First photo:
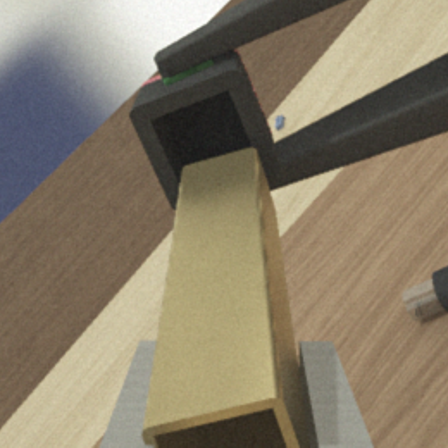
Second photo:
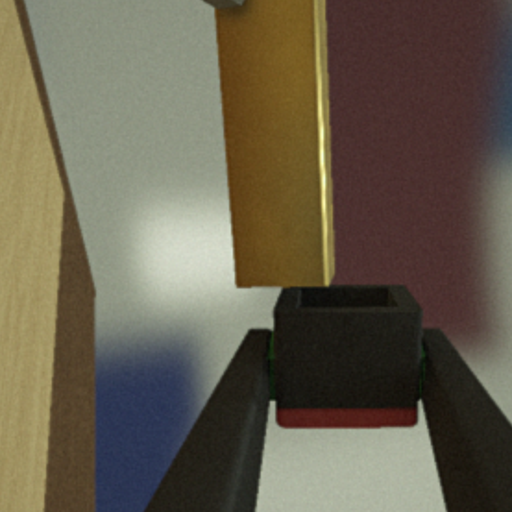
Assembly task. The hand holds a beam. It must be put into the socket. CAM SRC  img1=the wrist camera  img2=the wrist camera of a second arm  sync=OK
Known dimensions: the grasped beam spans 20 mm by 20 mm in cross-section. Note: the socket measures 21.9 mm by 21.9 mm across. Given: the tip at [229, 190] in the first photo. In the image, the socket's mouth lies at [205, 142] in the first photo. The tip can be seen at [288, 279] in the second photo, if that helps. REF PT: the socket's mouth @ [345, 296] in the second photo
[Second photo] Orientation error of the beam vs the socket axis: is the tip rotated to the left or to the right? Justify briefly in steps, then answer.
Tip at [288, 279]
50 mm back along its center line: [274, 39]
If it were straight, that would be at [283, 38]
The difference has a component of 9.0 px to the left
At about 4.88 px/mm, that's 9.0 / 4.88 = 1.8 mm
Its rear end leans asin(1.8 / 50) = 2° that way, so its tip points to the right
Final answer: right
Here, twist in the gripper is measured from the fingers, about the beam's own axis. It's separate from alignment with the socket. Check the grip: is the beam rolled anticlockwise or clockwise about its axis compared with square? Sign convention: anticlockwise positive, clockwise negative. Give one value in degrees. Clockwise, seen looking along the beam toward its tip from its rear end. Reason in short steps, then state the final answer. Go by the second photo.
Across its tip, its midline runs from [244, 280] to [332, 278]
Square in the fingers, that would run from [249, 278] to [329, 280]
So it's rolled about 17° anticlockwise
Final answer: 17
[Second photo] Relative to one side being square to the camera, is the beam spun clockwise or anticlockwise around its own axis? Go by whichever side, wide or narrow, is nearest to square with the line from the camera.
clockwise
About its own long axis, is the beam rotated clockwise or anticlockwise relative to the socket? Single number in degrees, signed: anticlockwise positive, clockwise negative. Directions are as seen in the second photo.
-5
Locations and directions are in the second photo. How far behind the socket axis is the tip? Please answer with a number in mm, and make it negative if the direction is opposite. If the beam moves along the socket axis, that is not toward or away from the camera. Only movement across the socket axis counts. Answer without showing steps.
-1.3
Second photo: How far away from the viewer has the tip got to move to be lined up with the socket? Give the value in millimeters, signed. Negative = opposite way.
1.3
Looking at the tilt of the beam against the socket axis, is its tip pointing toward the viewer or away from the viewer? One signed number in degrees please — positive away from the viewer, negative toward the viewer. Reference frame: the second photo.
-1
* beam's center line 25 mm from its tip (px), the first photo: [229, 246]
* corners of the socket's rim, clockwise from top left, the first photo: [149, 120], [228, 89], [259, 163], [182, 192]
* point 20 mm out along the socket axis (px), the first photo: [202, 174]
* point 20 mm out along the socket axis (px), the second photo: [346, 208]
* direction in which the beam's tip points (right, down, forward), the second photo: [0.04, 0.97, 0.22]
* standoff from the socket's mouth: 4.3 mm
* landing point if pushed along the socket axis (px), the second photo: [288, 298]
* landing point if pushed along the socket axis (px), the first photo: [229, 183]
